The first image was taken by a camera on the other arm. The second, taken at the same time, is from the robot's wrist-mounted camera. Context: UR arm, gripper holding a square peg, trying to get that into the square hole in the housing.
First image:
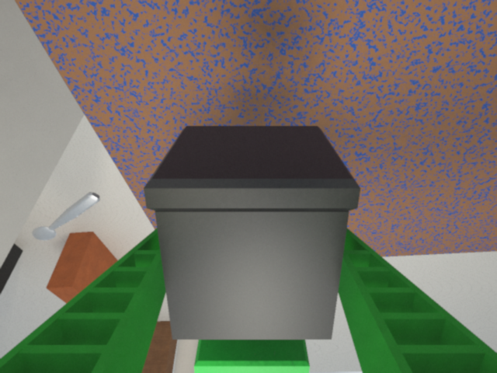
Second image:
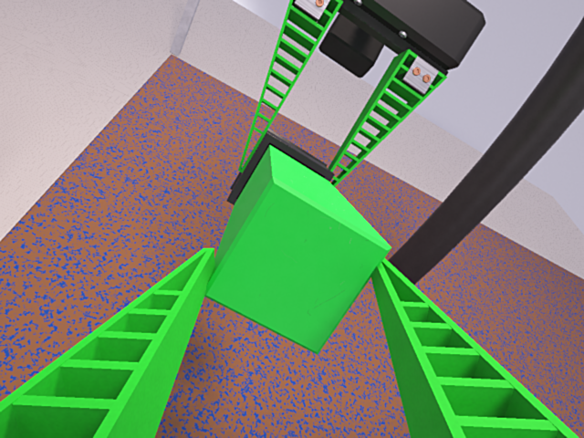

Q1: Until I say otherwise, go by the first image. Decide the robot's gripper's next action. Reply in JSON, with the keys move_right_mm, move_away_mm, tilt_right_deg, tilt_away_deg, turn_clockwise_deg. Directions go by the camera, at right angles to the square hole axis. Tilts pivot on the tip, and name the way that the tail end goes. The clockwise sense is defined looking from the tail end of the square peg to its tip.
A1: {"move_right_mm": 0.0, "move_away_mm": 0.0, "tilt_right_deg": 0, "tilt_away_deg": 0, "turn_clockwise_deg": 0}
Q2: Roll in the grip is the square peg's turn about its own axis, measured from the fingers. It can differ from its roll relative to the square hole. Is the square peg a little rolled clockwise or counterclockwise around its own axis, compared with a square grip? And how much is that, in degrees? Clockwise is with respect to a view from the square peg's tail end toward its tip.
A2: 29.0° clockwise
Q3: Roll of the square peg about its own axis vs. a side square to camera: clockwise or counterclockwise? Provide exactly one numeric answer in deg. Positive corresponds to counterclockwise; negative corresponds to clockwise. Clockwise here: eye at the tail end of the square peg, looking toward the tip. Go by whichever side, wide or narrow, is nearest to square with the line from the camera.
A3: 0.0
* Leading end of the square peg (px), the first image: [251, 319]
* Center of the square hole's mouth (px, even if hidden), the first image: [252, 286]
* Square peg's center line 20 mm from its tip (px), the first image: [251, 354]
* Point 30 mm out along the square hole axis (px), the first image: [252, 342]
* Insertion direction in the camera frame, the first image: [0.00, -0.90, -0.43]
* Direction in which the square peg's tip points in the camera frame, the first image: [0.00, -0.90, -0.43]
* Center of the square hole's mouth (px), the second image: [280, 187]
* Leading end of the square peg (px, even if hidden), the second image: [281, 192]
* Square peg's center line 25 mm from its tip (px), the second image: [283, 201]
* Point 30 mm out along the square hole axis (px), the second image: [282, 196]
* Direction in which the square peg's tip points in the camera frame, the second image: [-0.07, -0.25, 0.97]
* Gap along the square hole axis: 17 mm
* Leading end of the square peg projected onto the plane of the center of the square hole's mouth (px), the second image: [280, 187]
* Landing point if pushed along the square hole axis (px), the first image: [251, 286]
